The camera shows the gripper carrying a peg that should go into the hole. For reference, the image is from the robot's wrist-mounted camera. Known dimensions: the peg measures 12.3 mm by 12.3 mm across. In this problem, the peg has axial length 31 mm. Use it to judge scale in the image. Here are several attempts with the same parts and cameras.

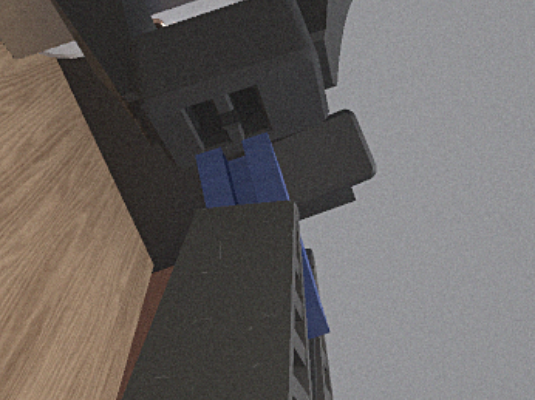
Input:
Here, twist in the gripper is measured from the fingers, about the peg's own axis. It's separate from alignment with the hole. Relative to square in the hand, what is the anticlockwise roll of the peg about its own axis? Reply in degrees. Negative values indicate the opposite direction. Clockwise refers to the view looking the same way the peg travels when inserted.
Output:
0

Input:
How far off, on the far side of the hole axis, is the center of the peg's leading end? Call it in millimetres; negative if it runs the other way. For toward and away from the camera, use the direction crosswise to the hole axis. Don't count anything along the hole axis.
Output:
0
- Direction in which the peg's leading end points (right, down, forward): [-0.24, -0.80, 0.55]

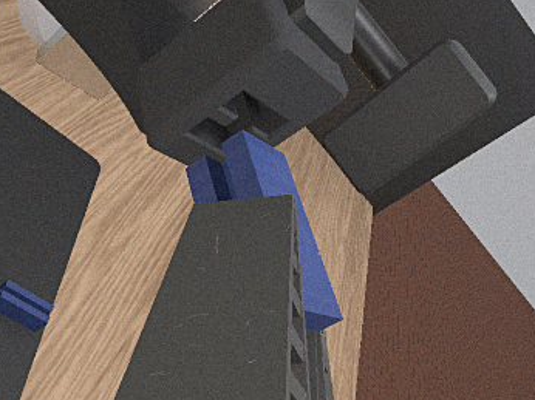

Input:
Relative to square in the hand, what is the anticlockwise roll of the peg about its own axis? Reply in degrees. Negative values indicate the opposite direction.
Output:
25

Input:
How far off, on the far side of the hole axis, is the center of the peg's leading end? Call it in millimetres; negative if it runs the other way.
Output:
1
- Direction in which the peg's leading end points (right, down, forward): [-0.28, -0.82, 0.50]

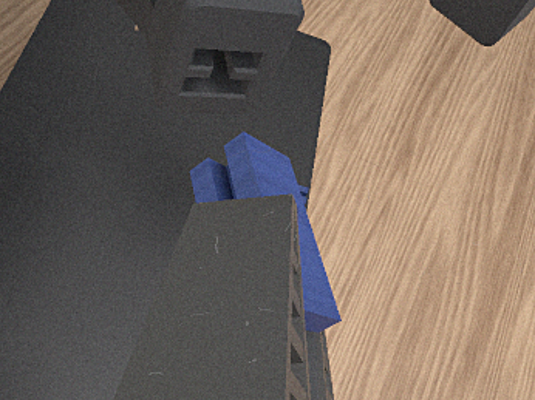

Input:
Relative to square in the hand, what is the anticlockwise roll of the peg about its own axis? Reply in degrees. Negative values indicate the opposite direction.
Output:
27

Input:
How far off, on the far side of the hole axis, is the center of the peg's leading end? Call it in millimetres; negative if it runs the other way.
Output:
0
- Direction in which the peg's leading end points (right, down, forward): [-0.24, -0.80, 0.56]

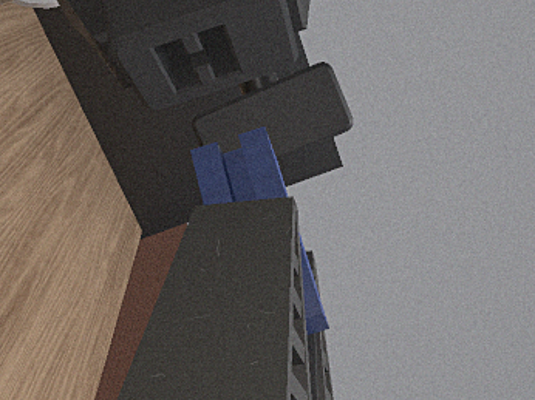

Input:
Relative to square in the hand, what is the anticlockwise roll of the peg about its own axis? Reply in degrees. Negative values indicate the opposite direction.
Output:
0

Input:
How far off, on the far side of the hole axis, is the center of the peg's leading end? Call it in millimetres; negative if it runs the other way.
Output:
1
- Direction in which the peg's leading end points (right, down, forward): [-0.27, -0.87, 0.42]

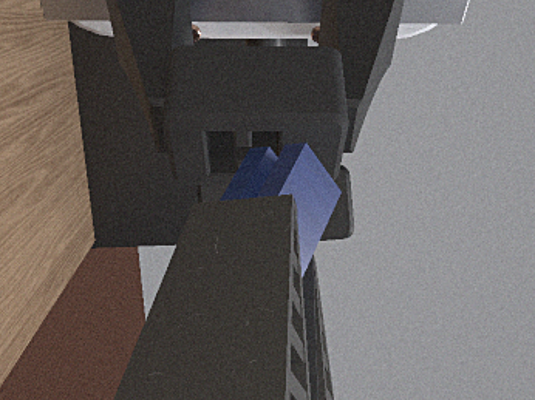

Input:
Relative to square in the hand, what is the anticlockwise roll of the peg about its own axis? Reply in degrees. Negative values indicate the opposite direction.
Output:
25

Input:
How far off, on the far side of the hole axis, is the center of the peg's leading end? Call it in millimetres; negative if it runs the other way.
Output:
-3
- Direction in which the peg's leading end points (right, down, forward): [0.41, -0.75, 0.52]

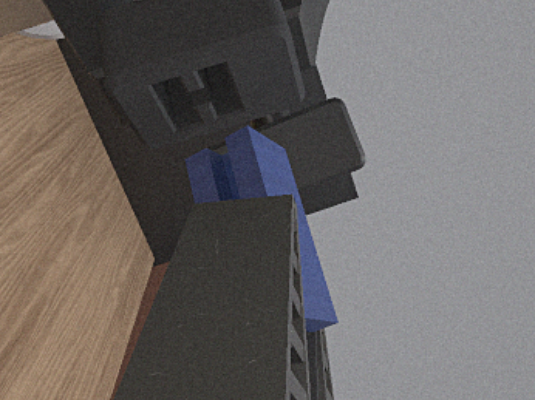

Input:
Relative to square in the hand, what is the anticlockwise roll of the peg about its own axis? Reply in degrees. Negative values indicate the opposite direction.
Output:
21

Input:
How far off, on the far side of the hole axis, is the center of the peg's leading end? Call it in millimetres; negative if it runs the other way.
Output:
2
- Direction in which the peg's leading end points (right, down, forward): [-0.26, -0.87, 0.42]

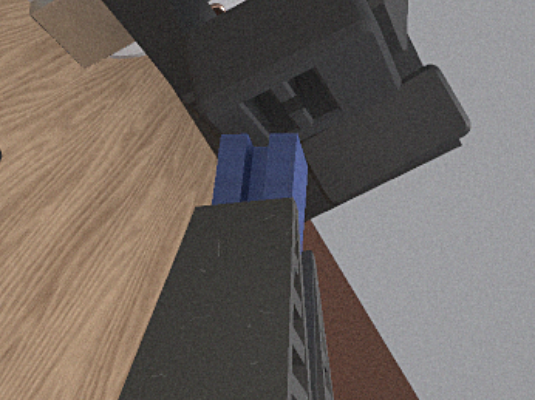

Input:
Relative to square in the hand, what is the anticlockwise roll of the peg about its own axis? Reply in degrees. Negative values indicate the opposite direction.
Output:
-1

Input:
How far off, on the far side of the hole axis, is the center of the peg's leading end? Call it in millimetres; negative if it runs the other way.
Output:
2
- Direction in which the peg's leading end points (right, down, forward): [0.08, -0.91, 0.41]

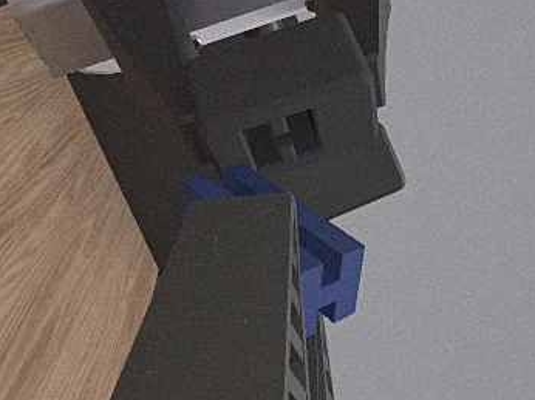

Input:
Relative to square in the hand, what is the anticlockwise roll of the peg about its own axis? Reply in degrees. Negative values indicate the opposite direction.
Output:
-31

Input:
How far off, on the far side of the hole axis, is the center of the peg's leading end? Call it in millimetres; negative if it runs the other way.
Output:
2
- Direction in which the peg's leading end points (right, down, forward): [-0.60, -0.40, 0.69]
